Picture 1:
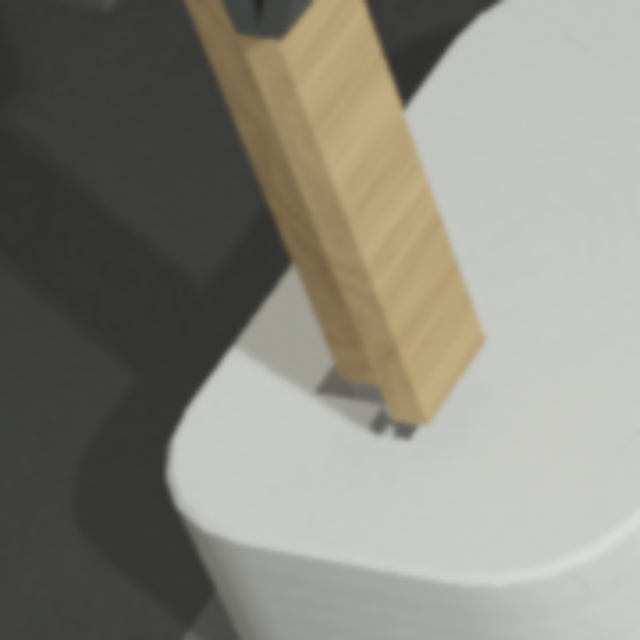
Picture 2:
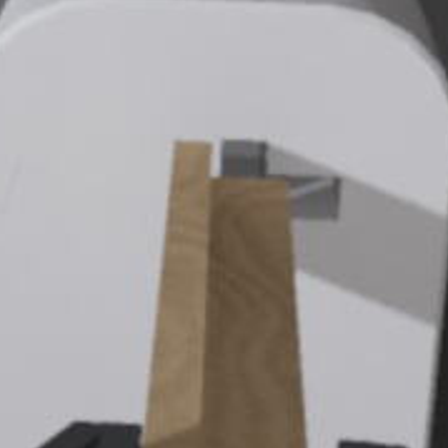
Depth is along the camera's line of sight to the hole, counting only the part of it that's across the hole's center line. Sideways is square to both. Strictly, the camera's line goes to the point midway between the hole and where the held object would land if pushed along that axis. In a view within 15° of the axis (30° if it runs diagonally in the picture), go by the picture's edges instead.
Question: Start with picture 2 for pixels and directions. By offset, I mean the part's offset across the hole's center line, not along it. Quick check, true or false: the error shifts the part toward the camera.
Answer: True
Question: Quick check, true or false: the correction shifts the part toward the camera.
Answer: False
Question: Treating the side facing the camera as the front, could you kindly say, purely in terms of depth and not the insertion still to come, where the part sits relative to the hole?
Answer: In front of it
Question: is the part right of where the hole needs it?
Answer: no
